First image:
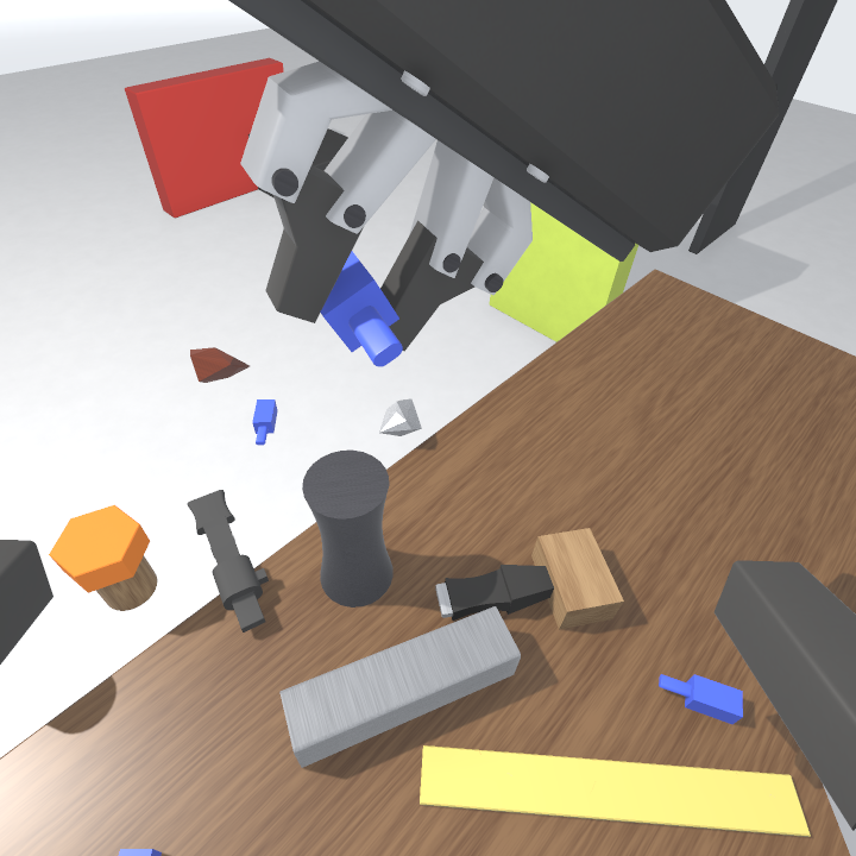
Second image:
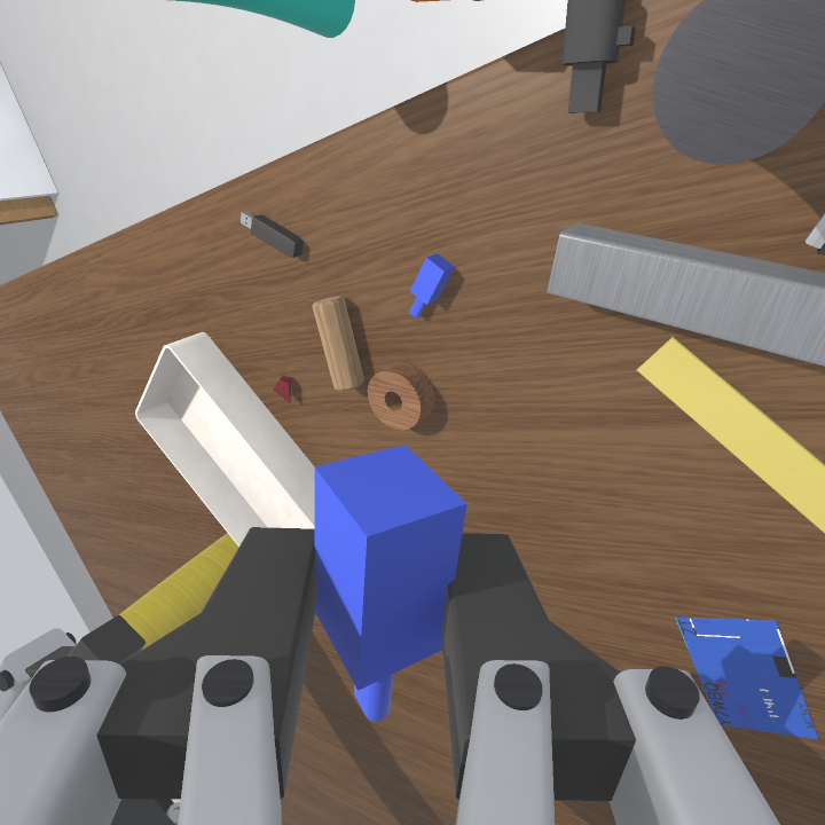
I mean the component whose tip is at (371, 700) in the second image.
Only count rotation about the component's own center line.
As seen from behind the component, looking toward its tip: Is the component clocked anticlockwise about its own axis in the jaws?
yes
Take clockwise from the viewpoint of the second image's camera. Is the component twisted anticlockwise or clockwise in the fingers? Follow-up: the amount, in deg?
anticlockwise, 29.9 degrees
